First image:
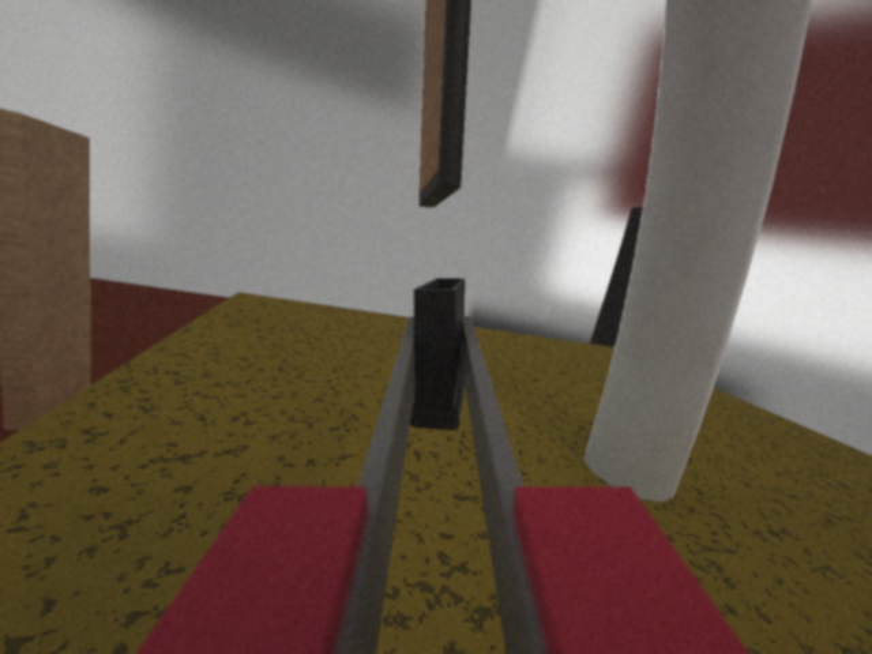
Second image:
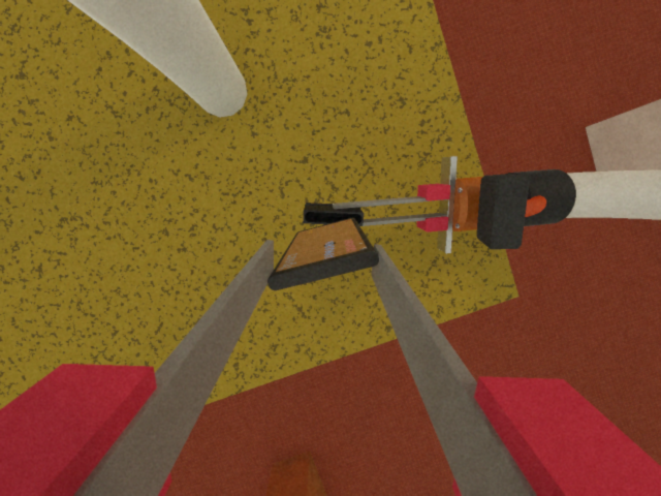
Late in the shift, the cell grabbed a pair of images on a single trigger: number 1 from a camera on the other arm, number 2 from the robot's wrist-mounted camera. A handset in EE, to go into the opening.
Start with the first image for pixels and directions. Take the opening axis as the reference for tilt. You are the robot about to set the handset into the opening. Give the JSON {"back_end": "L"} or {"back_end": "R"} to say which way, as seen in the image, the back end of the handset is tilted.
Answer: {"back_end": "R"}
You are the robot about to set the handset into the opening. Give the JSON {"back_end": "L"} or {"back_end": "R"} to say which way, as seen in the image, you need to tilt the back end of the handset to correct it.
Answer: {"back_end": "L"}
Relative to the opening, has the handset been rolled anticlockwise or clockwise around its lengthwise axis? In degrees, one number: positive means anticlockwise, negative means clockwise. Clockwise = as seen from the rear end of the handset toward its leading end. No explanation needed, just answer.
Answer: 17
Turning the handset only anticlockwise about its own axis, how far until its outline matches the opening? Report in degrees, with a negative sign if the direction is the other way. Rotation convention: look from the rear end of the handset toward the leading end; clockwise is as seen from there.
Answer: -17
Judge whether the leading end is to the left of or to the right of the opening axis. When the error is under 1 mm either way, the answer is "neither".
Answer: Left
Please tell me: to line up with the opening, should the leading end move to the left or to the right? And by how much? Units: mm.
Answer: 3.1 mm right
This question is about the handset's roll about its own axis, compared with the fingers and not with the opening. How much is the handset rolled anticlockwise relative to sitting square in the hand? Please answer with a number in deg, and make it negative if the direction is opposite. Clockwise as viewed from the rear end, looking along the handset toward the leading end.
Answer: 17
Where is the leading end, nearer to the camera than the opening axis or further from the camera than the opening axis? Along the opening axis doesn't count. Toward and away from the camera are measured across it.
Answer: Further
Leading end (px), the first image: (436, 198)
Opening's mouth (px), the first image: (444, 282)
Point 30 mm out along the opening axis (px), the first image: (445, 195)
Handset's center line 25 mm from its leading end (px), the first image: (439, 123)
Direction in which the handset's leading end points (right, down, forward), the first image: [-0.05, 0.98, 0.19]
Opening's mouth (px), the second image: (333, 218)
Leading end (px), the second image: (325, 228)
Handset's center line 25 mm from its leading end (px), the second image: (325, 235)
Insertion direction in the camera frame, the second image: [-0.01, -0.28, 0.96]
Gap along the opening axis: 29.8 mm
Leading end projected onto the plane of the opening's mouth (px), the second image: (326, 222)
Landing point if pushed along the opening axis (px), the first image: (435, 281)
